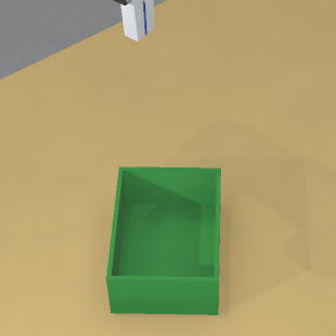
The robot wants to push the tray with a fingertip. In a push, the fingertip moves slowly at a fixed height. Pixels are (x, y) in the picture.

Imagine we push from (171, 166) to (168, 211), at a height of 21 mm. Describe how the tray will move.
It slides along with almost no turn.
